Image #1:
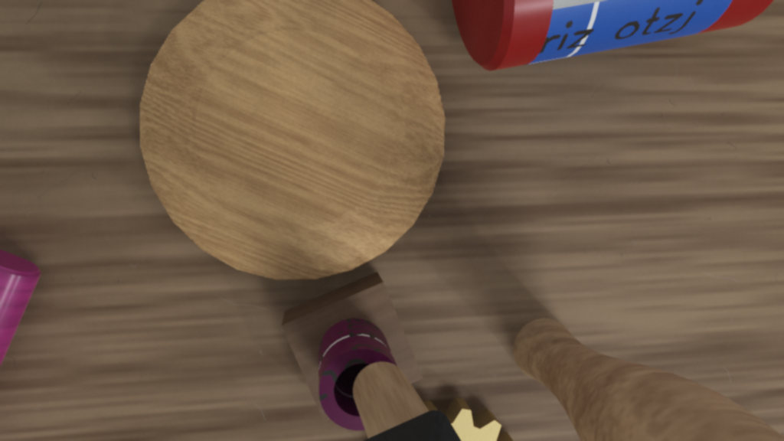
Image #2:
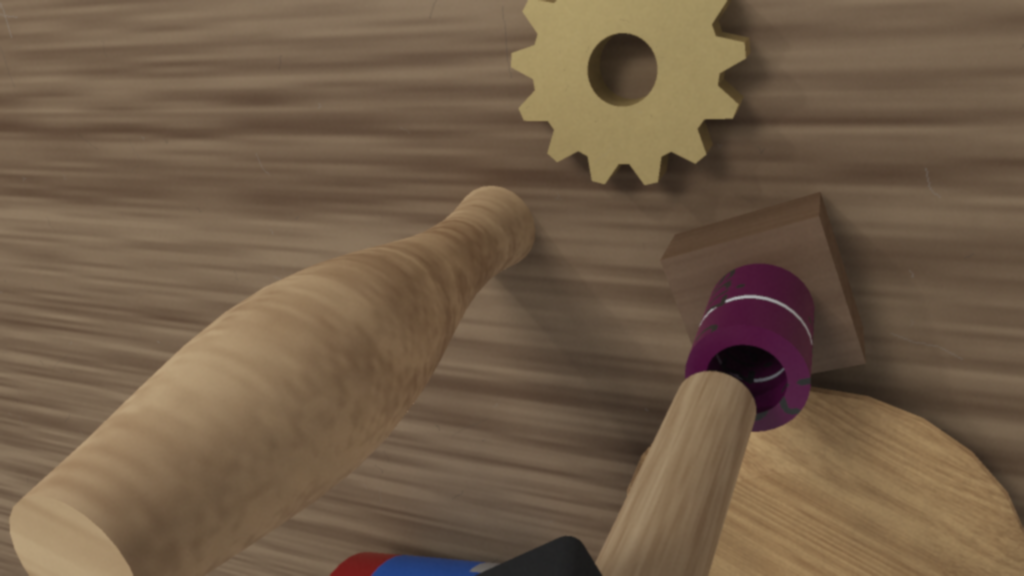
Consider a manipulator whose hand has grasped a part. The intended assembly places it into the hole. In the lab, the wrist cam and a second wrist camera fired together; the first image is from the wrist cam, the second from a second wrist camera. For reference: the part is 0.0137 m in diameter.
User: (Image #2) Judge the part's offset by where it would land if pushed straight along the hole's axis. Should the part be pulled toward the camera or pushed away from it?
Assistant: pulled

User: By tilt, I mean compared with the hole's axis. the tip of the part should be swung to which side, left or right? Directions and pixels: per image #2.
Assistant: left

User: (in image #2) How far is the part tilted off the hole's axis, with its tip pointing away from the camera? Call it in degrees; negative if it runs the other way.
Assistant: -2
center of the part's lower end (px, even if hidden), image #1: (379, 386)
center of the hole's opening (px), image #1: (361, 390)
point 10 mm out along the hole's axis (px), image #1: (364, 405)
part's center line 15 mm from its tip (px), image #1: (390, 409)
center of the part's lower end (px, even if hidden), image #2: (717, 400)
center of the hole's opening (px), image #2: (745, 379)
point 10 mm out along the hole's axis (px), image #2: (739, 408)
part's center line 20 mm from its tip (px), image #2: (692, 466)
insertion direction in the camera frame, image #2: [0.36, -0.37, 0.85]
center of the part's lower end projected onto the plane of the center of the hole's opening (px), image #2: (720, 388)
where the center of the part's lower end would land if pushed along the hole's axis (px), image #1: (377, 380)

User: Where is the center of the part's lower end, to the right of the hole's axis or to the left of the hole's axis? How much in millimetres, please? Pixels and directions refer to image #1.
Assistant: 4.6 mm right

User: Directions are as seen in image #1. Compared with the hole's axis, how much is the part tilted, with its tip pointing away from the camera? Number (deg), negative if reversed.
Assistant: 1

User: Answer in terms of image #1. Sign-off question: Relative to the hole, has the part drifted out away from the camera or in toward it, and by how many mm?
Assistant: In toward the camera, 1.4 mm
